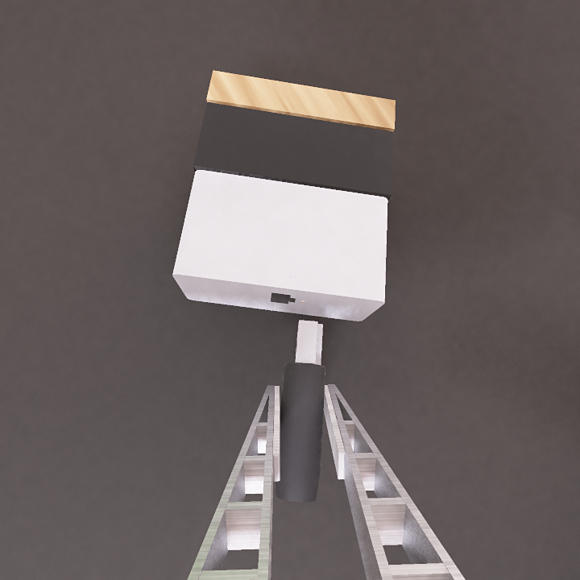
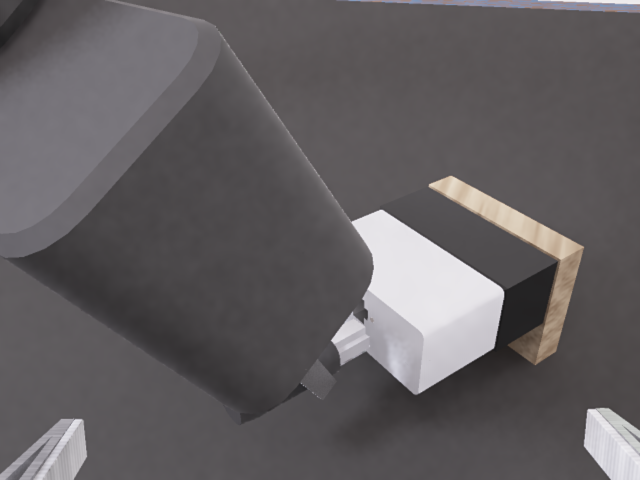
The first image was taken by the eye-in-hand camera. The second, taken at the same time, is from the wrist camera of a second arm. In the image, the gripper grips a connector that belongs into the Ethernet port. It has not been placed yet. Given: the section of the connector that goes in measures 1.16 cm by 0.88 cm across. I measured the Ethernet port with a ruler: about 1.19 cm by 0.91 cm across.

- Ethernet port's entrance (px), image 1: (280, 298)
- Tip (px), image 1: (307, 324)
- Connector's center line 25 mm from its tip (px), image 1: (302, 394)
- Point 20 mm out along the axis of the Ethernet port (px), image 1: (273, 352)
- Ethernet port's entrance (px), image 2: (358, 308)
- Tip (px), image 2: (360, 334)
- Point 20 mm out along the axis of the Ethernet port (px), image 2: (317, 328)
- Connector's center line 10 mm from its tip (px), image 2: (339, 346)
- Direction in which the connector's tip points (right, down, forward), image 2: [0.80, -0.36, 0.49]
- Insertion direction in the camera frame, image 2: [0.81, -0.34, 0.47]
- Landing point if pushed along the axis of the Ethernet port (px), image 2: (376, 326)
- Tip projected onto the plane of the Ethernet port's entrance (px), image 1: (309, 303)
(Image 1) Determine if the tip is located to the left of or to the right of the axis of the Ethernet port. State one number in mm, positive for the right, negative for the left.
11
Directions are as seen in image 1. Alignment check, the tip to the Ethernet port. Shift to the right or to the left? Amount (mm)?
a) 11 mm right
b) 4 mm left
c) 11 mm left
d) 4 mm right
c
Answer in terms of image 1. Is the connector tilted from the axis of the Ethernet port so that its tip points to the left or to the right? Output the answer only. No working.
Left
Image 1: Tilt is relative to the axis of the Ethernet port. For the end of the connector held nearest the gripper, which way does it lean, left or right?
right
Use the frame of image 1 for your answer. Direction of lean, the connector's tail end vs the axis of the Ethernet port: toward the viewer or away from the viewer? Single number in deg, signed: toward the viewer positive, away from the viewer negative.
0
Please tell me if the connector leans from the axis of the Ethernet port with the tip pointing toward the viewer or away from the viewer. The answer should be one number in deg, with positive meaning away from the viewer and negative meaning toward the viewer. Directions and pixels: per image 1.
0
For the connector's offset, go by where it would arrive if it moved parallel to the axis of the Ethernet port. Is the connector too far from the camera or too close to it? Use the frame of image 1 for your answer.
Too far from the camera, by 2 mm.
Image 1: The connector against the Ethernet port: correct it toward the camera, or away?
toward the camera
